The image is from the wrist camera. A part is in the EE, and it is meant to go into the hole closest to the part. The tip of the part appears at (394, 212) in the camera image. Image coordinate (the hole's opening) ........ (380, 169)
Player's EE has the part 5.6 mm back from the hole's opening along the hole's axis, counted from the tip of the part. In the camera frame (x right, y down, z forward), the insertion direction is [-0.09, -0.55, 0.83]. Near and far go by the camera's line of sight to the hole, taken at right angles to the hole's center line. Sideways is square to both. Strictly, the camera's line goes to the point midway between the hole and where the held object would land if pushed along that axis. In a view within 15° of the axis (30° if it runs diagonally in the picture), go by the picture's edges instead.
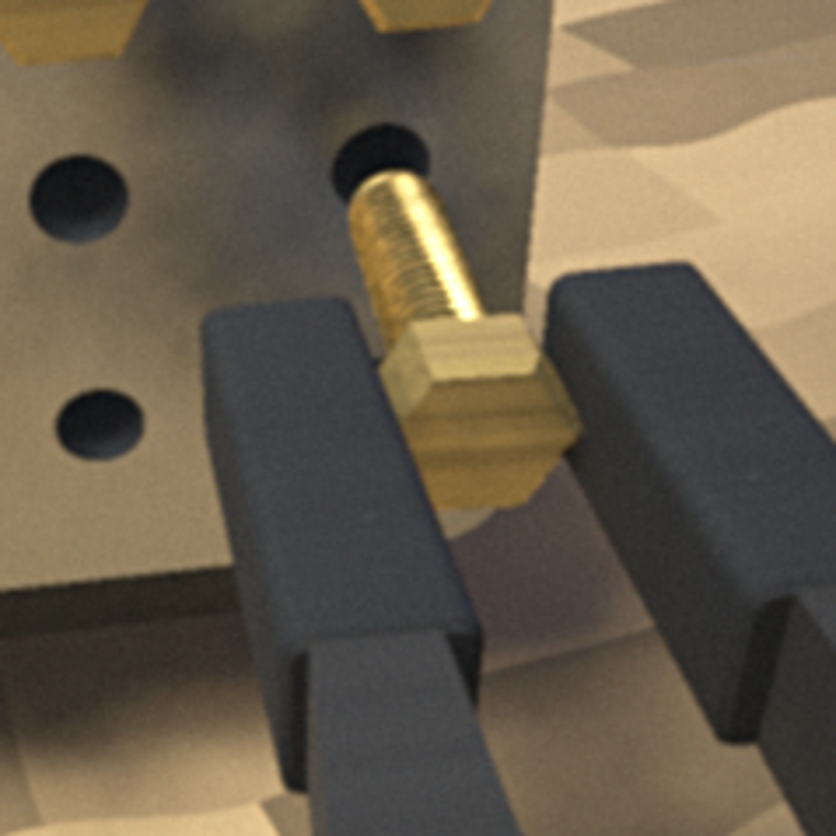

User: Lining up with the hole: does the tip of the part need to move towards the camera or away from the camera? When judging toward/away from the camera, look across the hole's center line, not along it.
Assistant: towards
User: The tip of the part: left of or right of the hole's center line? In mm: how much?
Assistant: left, 0.6 mm
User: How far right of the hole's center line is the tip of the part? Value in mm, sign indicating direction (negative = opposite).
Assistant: -0.6
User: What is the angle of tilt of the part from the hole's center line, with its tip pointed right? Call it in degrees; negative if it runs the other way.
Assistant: 3.2
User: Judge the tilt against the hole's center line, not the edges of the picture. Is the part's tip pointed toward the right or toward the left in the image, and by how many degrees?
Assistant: Toward the right, 3.2°
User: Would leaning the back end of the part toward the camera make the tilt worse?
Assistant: Yes
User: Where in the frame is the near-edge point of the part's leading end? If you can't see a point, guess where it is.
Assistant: (376, 176)
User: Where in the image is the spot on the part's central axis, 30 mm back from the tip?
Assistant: (471, 425)
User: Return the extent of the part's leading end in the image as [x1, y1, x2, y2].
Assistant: [348, 171, 439, 251]
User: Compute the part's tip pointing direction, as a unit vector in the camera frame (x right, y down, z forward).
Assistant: [-0.02, -0.55, 0.83]
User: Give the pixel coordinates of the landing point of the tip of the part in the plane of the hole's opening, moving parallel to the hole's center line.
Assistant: (379, 181)
